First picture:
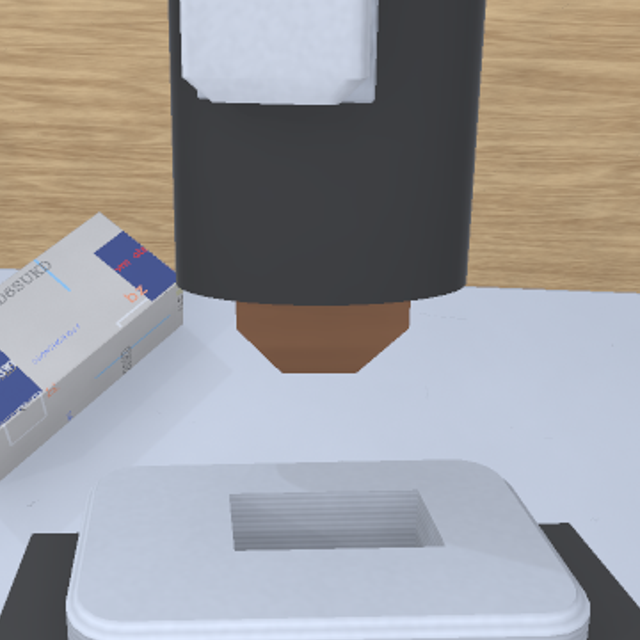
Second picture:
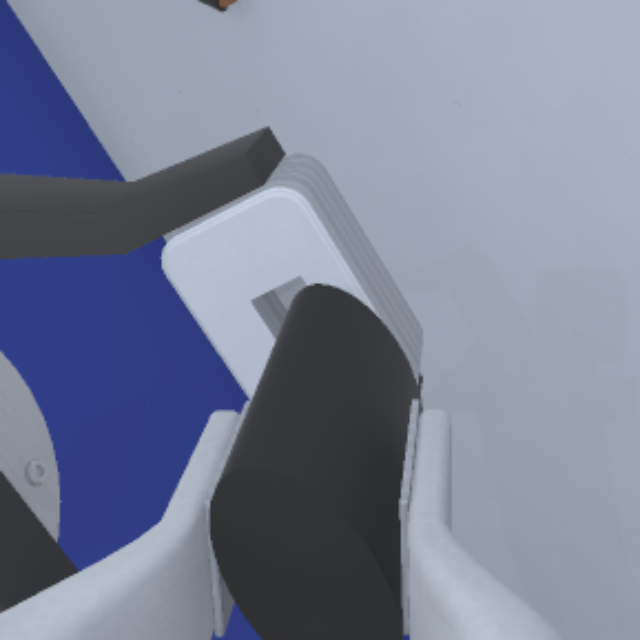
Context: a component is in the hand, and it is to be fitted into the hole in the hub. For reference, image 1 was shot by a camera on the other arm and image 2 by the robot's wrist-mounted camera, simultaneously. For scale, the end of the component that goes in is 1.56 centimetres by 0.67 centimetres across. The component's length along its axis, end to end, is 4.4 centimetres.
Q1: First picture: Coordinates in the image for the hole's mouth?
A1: [331, 518]

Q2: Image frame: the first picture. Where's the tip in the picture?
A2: [317, 366]

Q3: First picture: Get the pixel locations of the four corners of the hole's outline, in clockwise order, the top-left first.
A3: [228, 494], [418, 490], [445, 546], [234, 550]

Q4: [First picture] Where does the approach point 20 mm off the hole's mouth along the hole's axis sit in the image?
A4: [336, 302]

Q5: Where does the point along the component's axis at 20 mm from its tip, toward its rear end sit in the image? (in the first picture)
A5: [321, 162]

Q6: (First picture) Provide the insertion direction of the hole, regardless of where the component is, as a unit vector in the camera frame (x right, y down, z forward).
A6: [0.03, 0.96, 0.27]

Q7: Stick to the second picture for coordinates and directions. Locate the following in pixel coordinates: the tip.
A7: [364, 338]

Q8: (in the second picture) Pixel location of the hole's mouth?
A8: [305, 335]

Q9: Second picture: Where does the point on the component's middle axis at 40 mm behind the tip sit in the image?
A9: [314, 554]

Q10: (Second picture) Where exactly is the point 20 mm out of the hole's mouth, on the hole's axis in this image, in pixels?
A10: [277, 415]

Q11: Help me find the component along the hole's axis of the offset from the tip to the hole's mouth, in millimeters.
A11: 9.5 mm

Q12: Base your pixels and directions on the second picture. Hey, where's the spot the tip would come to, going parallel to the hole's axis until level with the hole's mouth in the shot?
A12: [371, 305]

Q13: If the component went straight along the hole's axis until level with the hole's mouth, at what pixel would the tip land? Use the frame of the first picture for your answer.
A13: [315, 455]

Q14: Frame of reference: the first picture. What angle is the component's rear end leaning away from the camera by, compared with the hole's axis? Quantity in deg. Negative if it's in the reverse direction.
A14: 0.0

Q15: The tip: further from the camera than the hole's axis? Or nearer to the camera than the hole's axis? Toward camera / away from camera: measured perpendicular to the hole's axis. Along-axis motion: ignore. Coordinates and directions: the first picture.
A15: further

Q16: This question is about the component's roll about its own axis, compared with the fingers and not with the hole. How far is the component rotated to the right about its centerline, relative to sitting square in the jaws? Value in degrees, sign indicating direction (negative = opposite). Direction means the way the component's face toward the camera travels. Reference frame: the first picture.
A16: +25.2

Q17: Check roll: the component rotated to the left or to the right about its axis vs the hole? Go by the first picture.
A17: left

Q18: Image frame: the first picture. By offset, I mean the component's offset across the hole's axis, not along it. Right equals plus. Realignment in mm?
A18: 1.6 mm
